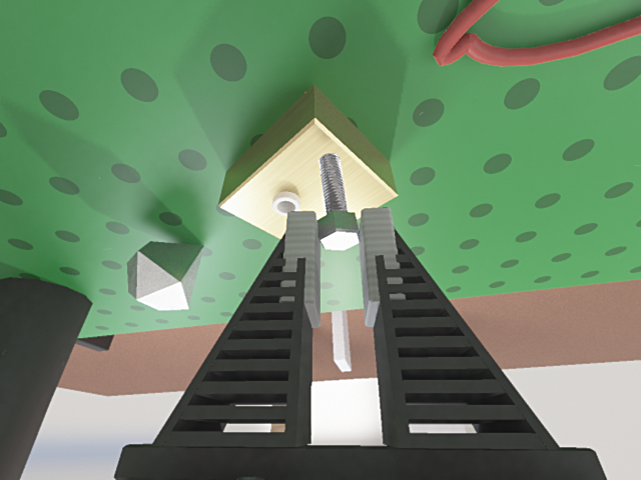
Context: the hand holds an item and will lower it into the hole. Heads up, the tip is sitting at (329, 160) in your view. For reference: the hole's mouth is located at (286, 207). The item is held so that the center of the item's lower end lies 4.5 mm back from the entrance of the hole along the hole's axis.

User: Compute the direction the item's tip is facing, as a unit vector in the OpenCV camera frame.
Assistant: [-0.08, -0.87, 0.48]

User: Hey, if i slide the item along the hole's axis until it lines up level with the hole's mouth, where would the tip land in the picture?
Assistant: (328, 152)

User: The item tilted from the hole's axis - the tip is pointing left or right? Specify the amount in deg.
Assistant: 4 degrees left

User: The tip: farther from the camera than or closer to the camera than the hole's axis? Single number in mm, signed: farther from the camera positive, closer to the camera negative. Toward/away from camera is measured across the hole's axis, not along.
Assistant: -31.2

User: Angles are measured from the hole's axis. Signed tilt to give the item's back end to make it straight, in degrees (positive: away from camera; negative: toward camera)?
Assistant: -7°

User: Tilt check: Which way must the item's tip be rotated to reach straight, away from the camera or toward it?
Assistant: The tip must be rotated 7° away from the camera.

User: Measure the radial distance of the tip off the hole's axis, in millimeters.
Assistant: 35.8
